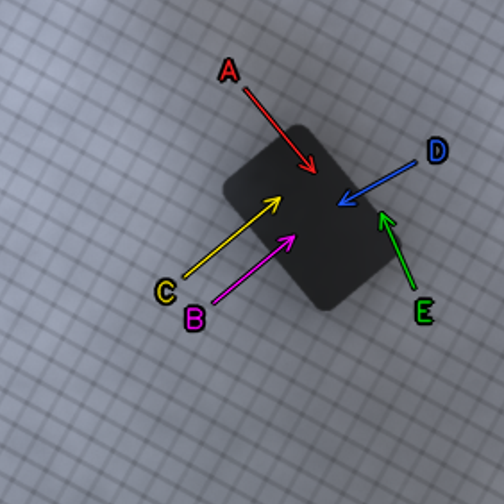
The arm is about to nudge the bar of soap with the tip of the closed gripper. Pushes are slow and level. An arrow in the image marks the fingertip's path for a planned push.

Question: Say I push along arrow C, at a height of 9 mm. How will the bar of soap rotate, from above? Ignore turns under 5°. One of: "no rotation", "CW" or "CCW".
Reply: CW
